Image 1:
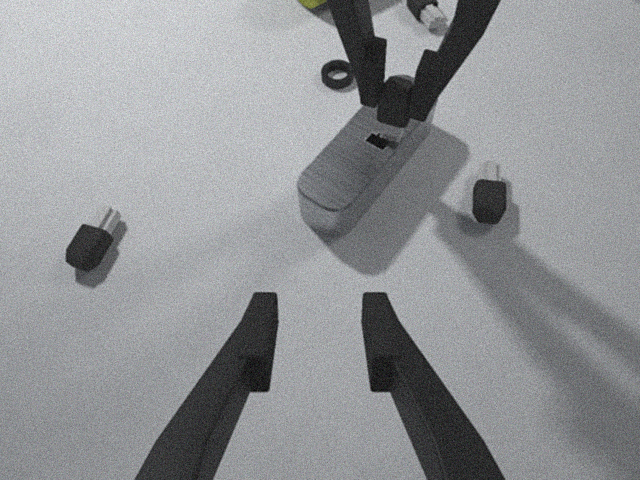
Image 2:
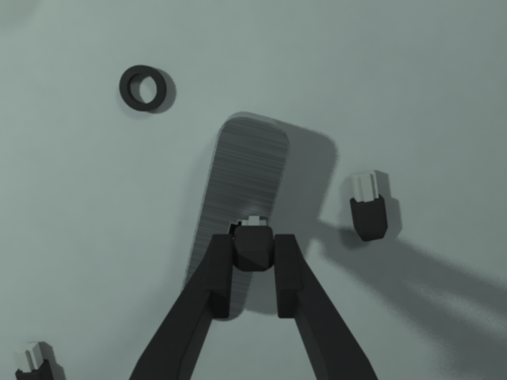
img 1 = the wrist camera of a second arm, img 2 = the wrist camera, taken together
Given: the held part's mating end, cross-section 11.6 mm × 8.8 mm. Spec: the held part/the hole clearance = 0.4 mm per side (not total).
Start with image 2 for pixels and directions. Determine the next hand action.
Turn the held part 14° clockwise, as seen from its back end. Shift the held part 6 mm left and 5 mm away from the camera. Then guide it straight in.
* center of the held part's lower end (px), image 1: (391, 136)
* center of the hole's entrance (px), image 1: (377, 141)
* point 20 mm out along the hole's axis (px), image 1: (380, 116)
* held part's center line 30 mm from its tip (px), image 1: (396, 96)
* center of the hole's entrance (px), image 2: (241, 232)
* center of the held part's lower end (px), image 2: (254, 226)
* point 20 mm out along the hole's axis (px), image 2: (239, 249)
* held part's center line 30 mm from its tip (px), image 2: (253, 252)
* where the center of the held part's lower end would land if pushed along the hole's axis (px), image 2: (254, 224)
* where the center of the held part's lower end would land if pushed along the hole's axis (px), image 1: (390, 138)
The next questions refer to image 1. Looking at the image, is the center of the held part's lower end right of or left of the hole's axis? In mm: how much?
right, 7 mm
